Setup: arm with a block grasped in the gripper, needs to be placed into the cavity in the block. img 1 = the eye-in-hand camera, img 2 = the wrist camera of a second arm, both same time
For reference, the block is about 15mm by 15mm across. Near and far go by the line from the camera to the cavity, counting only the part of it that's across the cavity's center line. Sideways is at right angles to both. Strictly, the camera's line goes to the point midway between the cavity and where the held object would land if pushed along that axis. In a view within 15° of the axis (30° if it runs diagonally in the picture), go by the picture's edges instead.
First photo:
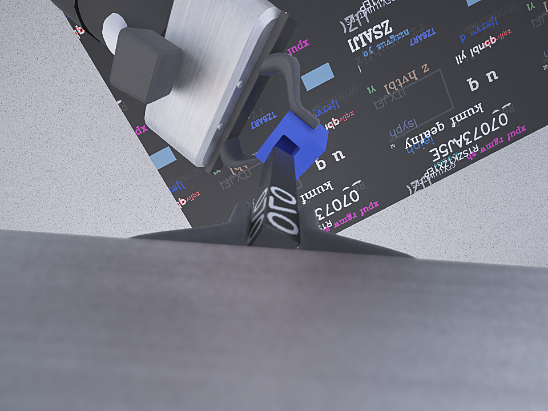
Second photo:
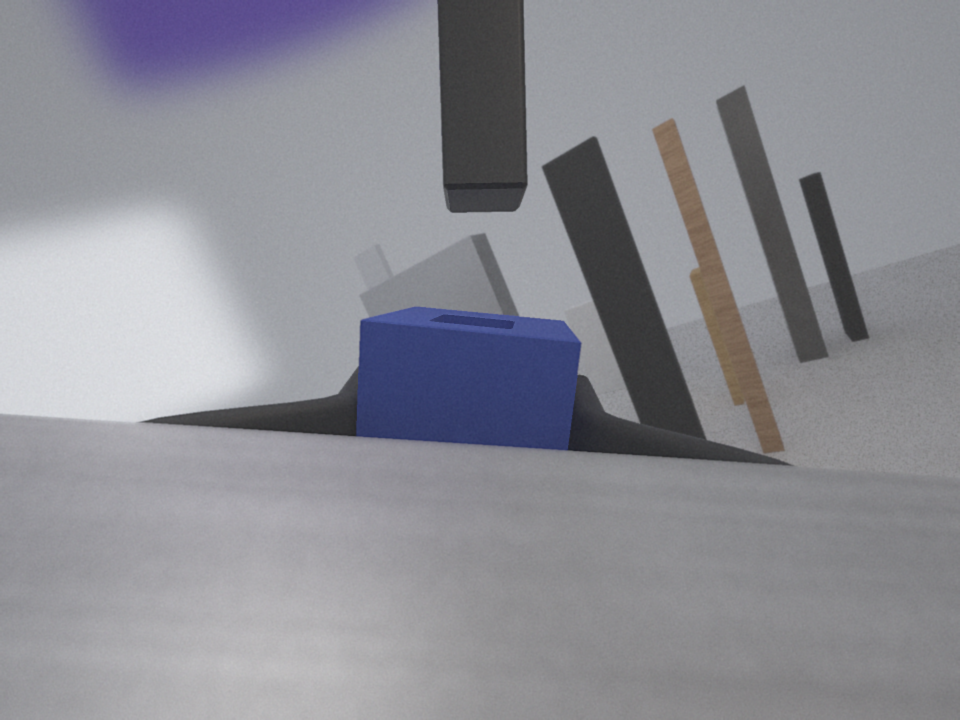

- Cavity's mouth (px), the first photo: (285, 149)
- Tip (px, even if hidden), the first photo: (278, 161)
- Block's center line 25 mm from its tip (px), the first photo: (277, 177)
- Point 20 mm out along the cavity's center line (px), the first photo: (279, 159)
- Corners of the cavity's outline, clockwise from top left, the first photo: (283, 133), (300, 148), (287, 164), (270, 150)
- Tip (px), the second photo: (484, 201)
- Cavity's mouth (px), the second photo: (474, 321)
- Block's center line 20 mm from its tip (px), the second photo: (481, 94)
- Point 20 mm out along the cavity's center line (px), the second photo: (483, 217)
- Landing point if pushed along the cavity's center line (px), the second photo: (474, 321)
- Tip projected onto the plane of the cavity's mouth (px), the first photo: (285, 149)
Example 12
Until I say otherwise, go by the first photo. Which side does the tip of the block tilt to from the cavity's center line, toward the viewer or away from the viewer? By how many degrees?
6.0° away
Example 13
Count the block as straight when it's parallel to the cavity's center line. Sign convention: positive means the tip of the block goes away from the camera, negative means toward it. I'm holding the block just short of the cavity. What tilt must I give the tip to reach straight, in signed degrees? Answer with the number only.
-6.0
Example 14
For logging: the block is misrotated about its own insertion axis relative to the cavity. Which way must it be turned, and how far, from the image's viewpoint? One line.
clockwise 7.7 degrees
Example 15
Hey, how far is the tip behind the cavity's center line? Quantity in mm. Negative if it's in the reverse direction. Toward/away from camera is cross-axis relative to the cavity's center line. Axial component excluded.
-0.1
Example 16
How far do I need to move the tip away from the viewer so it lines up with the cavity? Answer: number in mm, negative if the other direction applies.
0.1
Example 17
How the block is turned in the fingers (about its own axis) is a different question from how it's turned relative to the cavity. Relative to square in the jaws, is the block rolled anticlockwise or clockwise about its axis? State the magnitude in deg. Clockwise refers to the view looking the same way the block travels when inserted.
26.9° clockwise
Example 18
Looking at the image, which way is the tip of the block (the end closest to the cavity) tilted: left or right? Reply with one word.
left
